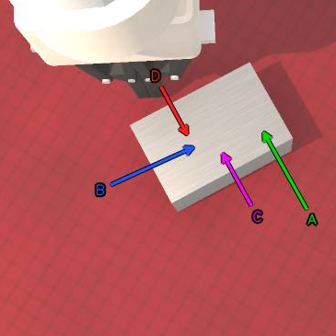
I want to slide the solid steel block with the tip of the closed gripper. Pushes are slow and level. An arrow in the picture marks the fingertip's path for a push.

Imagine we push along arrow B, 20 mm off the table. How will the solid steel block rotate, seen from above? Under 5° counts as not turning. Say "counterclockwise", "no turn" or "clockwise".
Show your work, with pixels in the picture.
The push goes from (111, 184) to (192, 147).
In the picture, it goes mostly right.
The center of mass is at (213, 138).
The push's line passes through the center of mass.
Pushing right, through the center of mass, slides it with almost no turn.
Answer: no turn
